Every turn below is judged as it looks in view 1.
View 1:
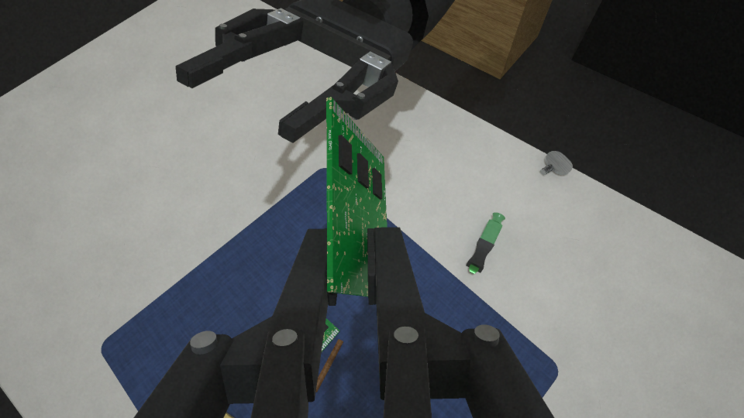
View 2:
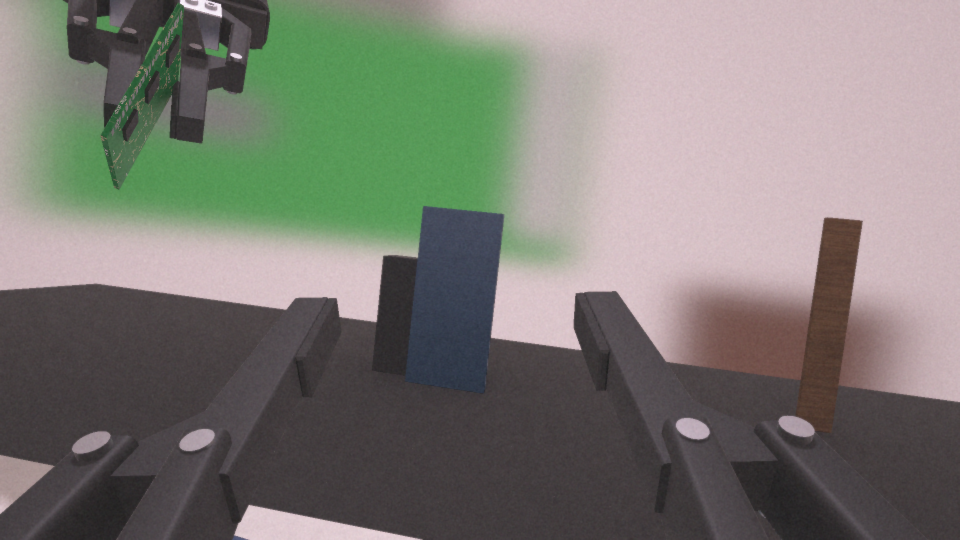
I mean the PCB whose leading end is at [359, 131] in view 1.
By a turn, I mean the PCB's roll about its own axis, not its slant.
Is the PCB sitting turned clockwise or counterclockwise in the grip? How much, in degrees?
20° counterclockwise
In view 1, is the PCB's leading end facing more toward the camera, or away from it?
away
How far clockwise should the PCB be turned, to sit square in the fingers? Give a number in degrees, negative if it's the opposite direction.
20
